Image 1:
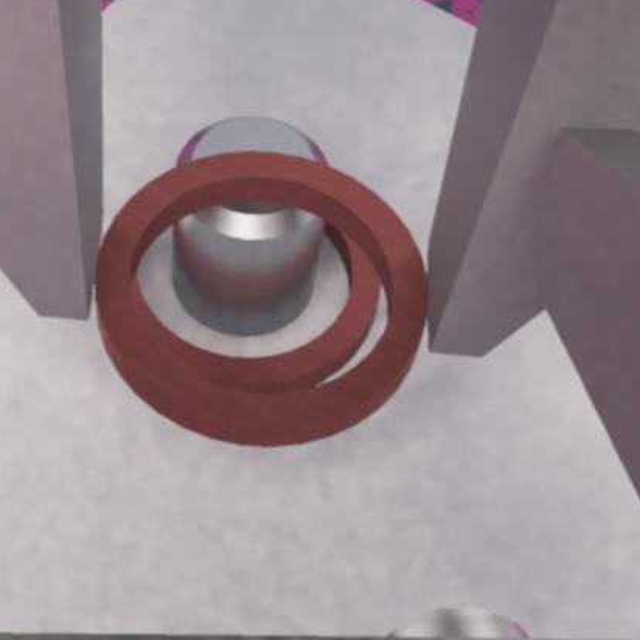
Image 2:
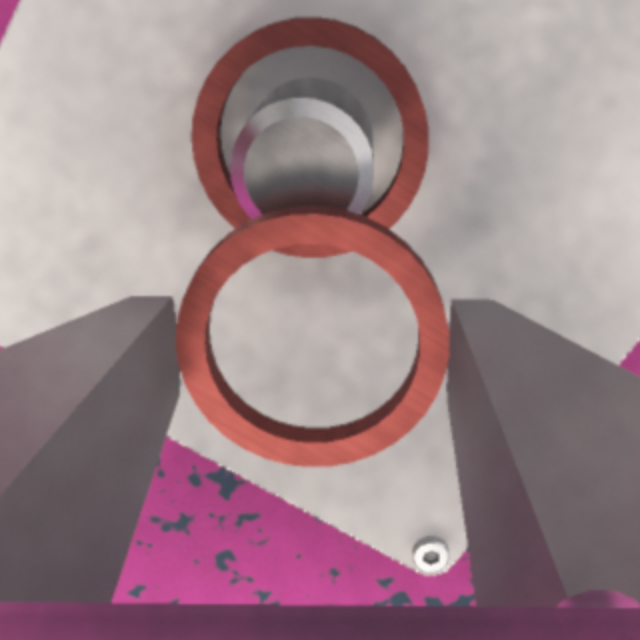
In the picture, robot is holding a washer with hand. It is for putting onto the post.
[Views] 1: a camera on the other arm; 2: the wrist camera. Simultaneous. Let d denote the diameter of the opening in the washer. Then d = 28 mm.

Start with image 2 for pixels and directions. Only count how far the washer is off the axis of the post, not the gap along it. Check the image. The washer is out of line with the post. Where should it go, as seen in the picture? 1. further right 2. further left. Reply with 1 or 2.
2

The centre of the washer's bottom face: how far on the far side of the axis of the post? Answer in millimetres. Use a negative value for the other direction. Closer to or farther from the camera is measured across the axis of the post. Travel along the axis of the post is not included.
20

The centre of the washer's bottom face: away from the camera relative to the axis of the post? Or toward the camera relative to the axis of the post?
away
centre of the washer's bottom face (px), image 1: [257, 303]
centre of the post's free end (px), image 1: [253, 165]
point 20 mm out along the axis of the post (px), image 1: [264, 51]
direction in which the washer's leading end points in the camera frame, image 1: [0.04, 0.61, 0.79]
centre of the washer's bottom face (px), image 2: [314, 334]
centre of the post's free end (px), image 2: [301, 175]
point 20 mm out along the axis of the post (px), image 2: [289, 215]
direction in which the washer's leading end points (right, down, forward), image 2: [0.00, -0.38, 0.93]
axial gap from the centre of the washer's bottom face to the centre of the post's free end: 2 mm
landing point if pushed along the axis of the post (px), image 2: [315, 327]
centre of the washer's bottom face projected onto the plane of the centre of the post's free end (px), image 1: [256, 315]
